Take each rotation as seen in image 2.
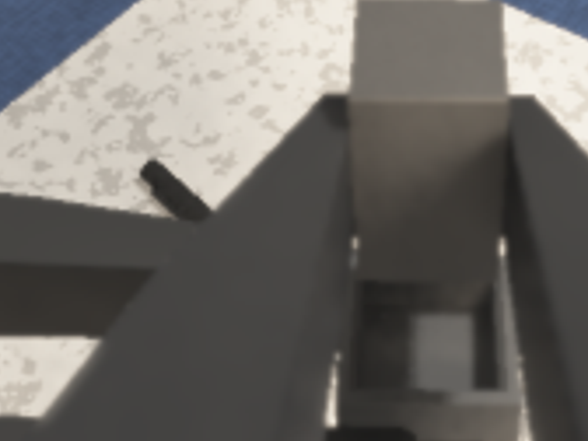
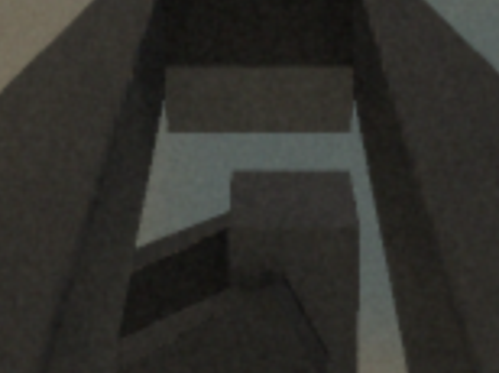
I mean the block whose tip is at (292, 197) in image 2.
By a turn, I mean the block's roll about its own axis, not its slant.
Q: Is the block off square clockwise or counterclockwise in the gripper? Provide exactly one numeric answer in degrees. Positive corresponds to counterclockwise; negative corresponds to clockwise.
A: 0.0
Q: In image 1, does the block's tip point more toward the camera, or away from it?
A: away
